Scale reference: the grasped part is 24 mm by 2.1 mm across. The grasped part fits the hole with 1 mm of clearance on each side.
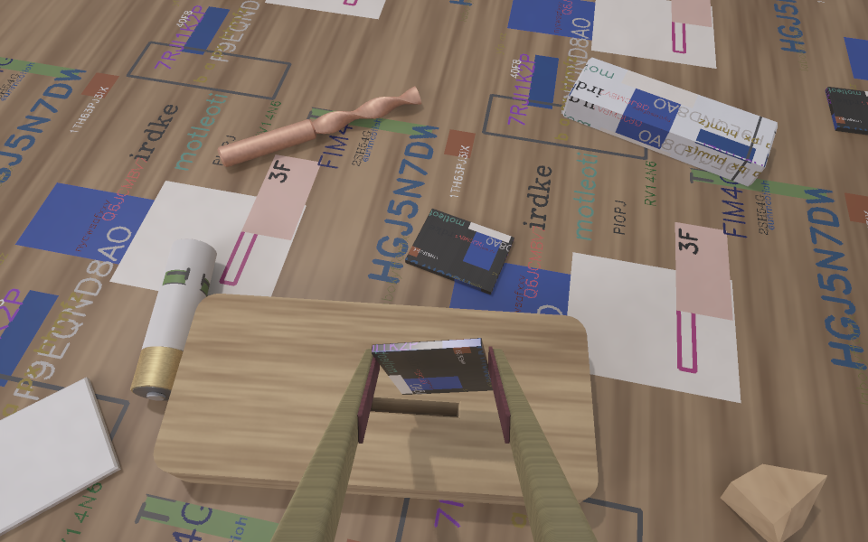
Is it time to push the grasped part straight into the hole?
Not yet. Swing the grasped part's top 11 degrees to the right, pivoting on its bottom. Roll it 3 degrees clockwise, as seen from its top. Shift the grasped part 9.3 mm to the left and 2.0 mm toward the viewer. Then guide it straight in.
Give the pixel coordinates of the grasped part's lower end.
[447, 389]
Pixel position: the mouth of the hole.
[412, 406]
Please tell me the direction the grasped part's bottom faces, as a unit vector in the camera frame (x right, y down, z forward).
[0.17, 0.47, 0.87]
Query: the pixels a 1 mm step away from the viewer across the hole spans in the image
3.6
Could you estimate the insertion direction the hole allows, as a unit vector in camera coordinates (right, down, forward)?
[-0.02, 0.50, 0.87]
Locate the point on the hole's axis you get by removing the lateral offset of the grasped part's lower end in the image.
[411, 395]
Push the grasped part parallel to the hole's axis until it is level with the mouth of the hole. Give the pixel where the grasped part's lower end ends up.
[446, 400]
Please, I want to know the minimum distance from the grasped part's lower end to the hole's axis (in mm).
9.5 mm
